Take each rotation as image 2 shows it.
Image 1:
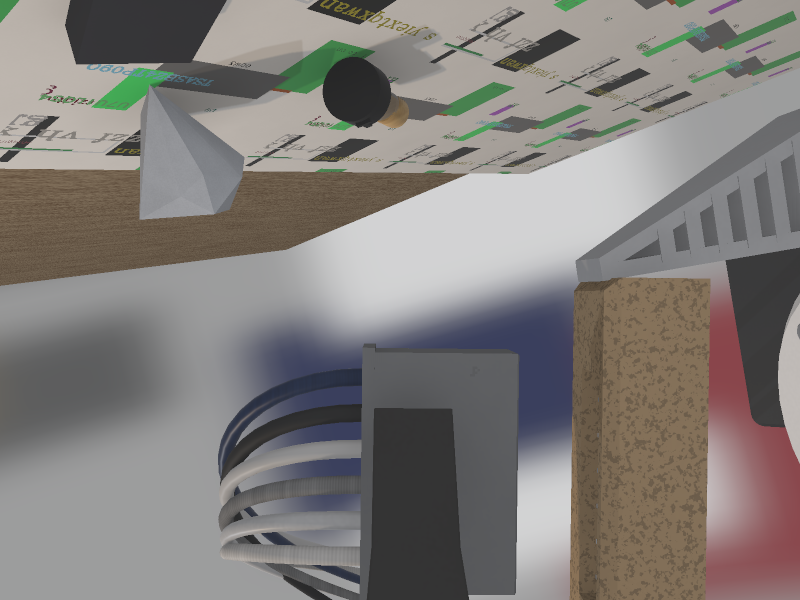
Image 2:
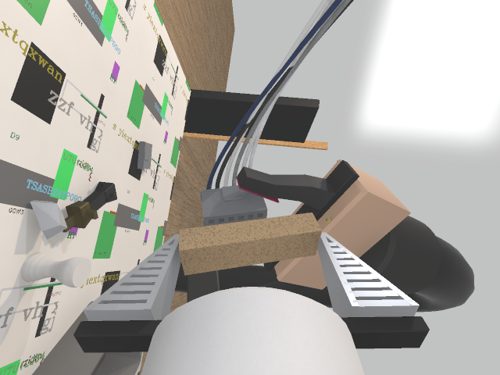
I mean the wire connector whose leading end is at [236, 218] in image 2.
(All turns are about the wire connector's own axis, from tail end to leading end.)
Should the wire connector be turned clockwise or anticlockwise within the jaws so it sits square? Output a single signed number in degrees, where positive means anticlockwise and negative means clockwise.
-31.3
